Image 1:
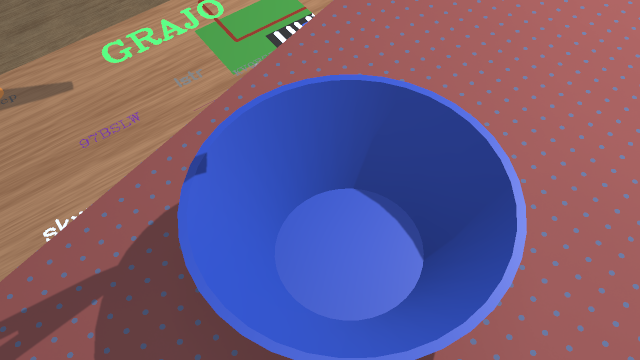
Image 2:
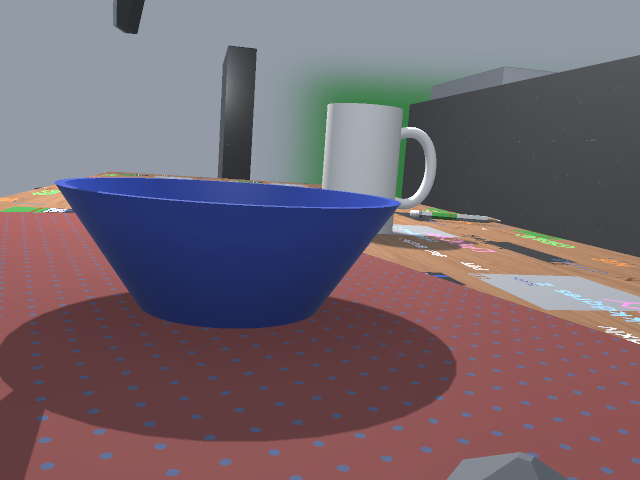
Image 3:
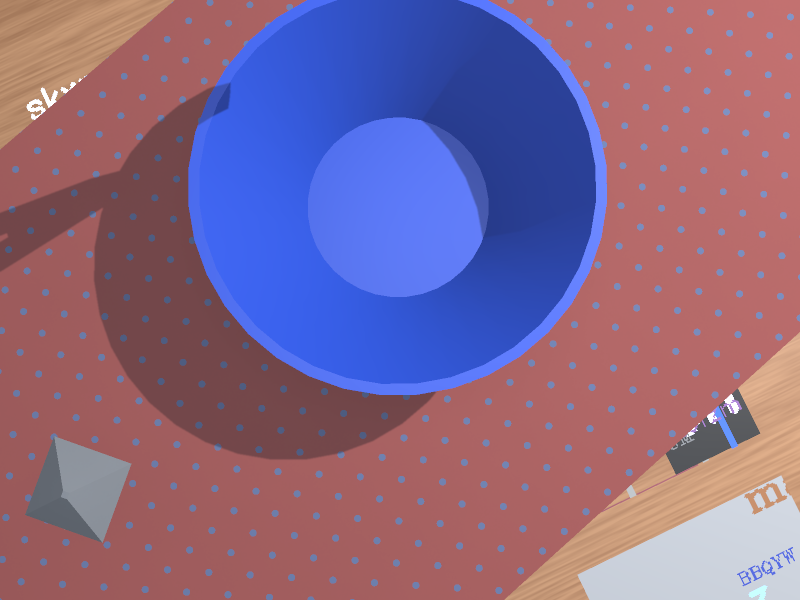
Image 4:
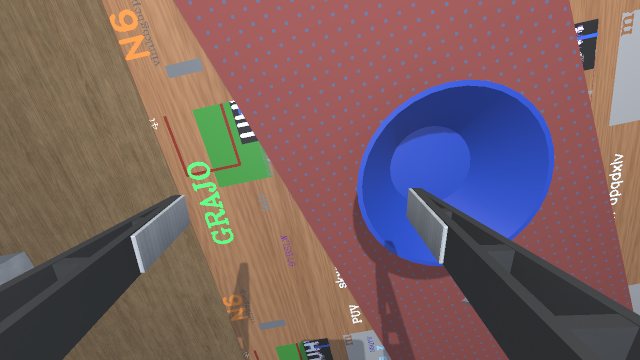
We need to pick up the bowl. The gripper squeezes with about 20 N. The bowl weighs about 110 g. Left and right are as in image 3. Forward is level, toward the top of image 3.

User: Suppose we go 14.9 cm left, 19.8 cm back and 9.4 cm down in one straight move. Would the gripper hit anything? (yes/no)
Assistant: no
